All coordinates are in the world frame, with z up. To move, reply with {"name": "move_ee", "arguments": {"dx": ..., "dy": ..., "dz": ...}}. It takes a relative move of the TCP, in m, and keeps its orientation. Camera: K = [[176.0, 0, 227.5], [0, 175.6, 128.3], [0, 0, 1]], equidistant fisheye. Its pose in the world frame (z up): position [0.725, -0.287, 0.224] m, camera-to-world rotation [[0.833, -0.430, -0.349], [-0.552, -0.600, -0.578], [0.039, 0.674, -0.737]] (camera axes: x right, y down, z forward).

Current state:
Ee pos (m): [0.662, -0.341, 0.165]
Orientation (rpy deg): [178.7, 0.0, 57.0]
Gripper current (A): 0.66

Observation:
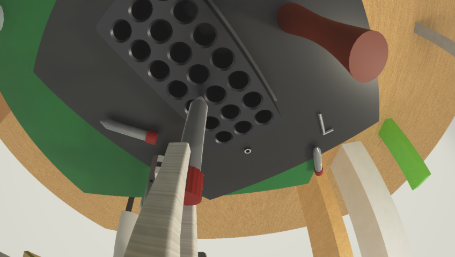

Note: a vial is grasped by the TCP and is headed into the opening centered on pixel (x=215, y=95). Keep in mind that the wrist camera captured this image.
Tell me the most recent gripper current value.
0.66 A

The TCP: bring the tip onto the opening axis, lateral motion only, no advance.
{"name": "move_ee", "arguments": {"dx": 0.011, "dy": -0.006, "dz": 0.000}}

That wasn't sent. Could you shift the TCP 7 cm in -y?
{"name": "move_ee", "arguments": {"dx": 0.000, "dy": -0.070, "dz": 0.000}}
